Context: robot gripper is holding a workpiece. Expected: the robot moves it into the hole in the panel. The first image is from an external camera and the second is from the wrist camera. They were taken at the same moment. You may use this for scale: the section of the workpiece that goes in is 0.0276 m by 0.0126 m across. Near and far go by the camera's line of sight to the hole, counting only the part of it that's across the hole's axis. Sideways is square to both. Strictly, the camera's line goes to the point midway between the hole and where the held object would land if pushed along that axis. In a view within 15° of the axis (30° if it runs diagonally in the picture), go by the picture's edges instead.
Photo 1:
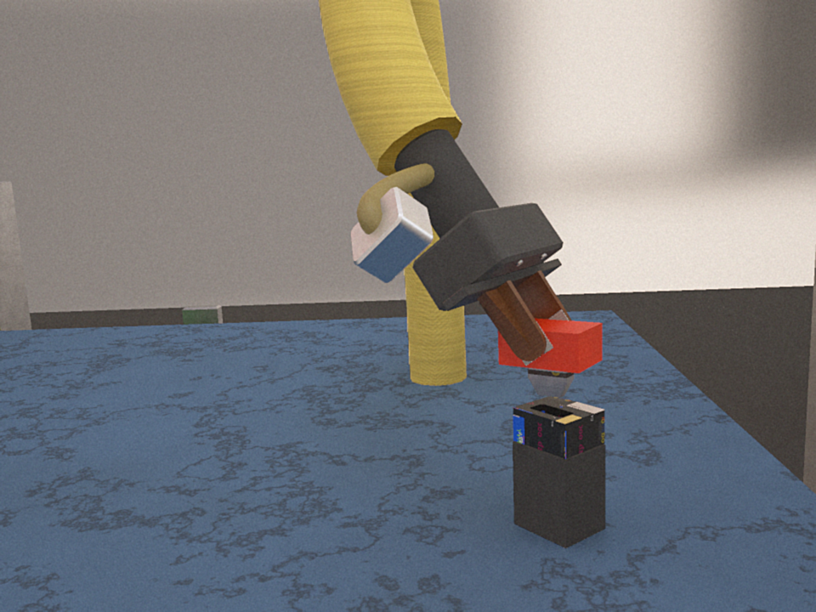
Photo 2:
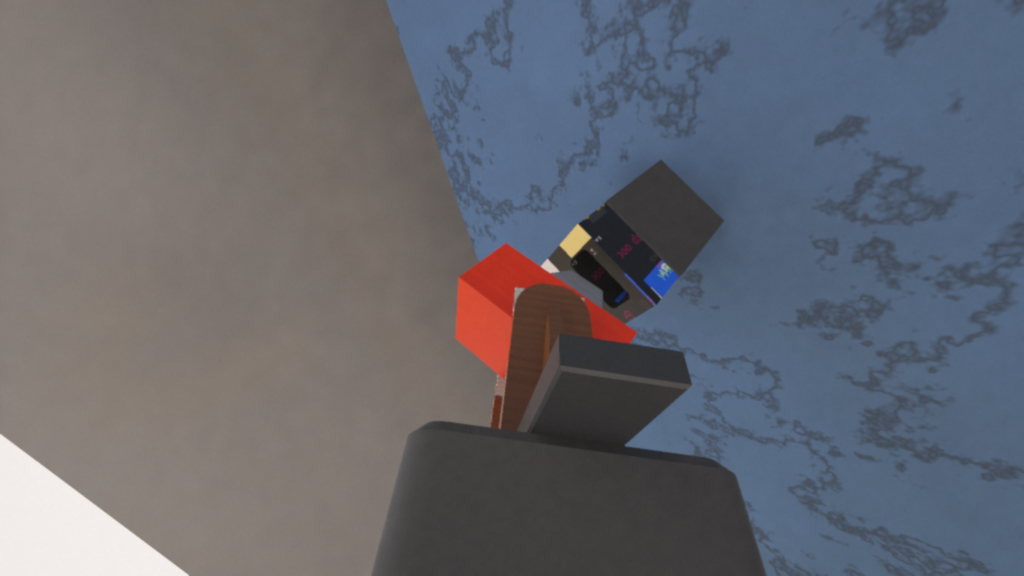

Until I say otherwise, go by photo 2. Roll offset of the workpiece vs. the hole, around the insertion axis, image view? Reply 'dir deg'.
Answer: ccw 17

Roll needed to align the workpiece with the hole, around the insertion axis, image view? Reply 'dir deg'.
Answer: cw 17

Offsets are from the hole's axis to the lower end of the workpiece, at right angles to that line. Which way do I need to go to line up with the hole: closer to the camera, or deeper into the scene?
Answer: Deeper into the scene.

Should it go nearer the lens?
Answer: No

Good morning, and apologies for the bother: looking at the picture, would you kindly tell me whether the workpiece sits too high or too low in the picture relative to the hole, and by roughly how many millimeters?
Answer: Too high, by 2.3 mm
